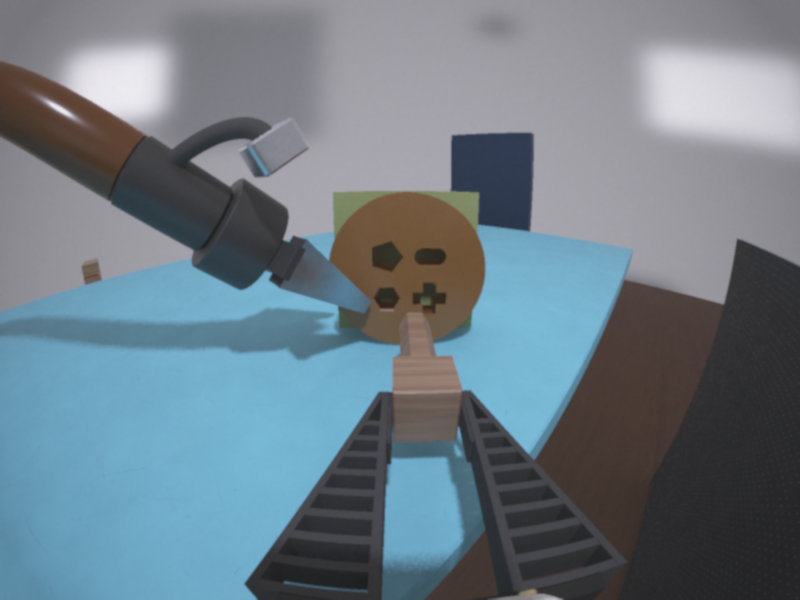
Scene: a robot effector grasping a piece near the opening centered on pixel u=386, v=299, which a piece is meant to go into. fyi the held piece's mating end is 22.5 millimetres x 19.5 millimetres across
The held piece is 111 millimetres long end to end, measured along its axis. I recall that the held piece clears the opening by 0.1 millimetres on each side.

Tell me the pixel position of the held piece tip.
(414, 324)
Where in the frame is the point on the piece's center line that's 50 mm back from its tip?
(418, 356)
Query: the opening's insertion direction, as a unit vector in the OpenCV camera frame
[-0.01, -0.33, 0.94]
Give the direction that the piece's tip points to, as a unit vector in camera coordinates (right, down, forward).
[-0.01, -0.33, 0.94]
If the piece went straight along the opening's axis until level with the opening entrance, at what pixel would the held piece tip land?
(411, 305)
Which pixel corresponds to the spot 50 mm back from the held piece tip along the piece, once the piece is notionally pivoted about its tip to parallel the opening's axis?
(418, 356)
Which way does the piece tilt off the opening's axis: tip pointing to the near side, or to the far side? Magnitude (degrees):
0 degrees
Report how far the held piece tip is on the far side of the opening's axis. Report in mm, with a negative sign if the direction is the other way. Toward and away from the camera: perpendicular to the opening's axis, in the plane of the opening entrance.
6.3
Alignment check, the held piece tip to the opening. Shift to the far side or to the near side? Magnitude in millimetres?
Near side, 6.3 mm
